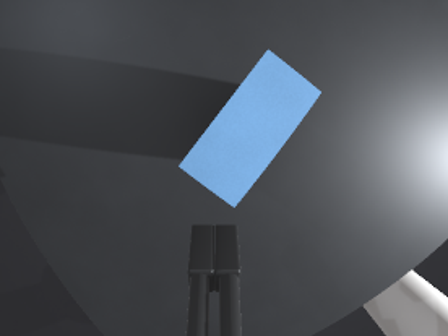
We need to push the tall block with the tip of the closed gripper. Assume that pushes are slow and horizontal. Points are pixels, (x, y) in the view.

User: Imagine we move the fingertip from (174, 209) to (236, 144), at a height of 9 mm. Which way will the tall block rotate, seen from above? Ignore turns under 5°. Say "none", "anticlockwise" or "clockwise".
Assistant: anticlockwise
